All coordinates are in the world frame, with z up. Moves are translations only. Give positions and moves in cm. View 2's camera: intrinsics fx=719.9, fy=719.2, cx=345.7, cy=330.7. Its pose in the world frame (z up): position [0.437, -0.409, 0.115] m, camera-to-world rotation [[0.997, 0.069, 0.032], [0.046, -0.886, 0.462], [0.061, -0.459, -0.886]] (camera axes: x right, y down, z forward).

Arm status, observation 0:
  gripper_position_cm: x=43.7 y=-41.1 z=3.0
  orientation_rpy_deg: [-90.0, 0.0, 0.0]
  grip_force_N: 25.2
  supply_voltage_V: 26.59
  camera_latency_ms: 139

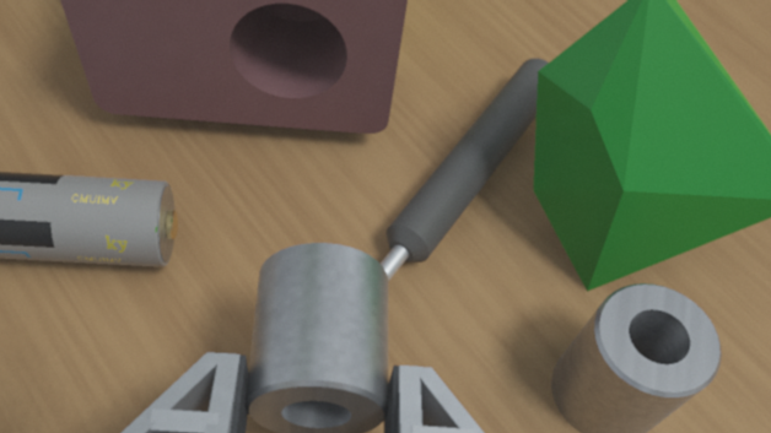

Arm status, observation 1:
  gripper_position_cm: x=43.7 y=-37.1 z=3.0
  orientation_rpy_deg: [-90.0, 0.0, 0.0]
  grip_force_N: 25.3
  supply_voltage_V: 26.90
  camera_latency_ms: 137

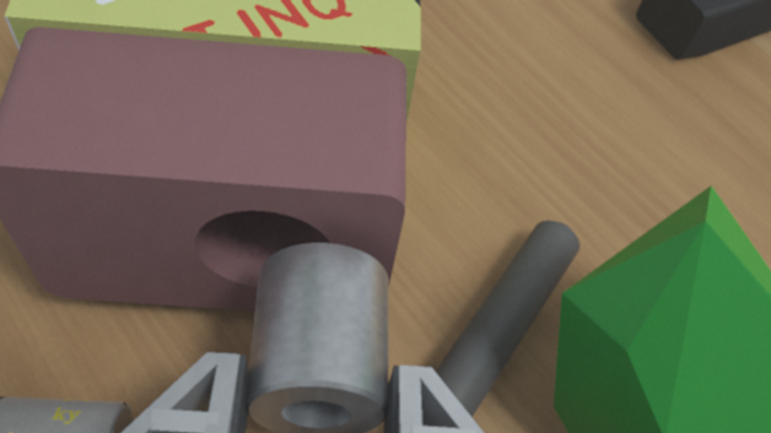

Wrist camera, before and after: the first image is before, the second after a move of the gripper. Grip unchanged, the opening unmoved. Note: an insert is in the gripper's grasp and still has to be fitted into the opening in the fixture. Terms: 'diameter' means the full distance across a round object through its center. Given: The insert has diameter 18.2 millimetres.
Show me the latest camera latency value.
137 ms
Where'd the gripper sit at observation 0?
x=43.7 y=-41.1 z=3.0
